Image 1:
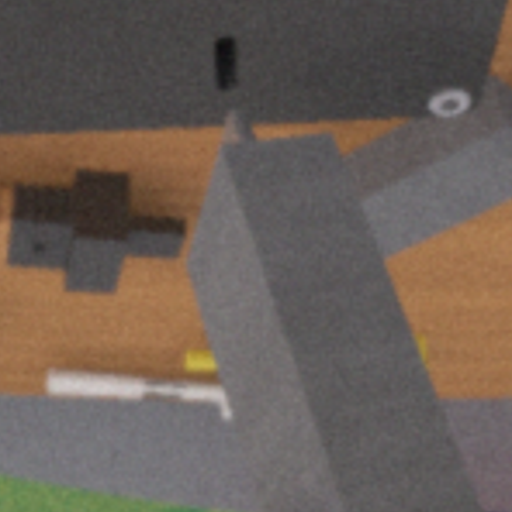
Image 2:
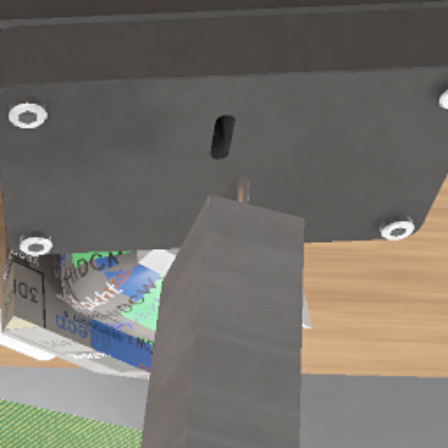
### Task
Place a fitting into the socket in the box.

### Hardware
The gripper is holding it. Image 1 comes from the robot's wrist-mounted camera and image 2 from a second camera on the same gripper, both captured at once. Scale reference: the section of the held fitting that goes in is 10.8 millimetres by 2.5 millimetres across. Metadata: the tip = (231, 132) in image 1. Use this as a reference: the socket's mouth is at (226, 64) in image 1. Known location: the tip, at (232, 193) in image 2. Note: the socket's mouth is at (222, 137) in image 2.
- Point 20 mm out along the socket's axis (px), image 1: (234, 186)
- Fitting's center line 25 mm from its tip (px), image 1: (287, 295)
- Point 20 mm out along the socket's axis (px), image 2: (241, 238)
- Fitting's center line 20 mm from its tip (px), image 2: (224, 303)
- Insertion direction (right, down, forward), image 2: [-0.03, -0.78, 0.63]
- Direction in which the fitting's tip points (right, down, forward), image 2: [0.18, -0.77, 0.61]
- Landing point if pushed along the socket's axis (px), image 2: (221, 137)
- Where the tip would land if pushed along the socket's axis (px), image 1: (226, 64)

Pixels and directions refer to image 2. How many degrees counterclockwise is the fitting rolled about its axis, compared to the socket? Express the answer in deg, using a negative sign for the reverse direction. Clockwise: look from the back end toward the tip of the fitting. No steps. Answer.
-11

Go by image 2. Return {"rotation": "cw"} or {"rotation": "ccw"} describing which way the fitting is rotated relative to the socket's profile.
{"rotation": "cw"}

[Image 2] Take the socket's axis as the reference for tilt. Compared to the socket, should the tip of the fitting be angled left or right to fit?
Left.

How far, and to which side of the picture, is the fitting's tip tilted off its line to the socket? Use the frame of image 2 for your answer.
12° to the right
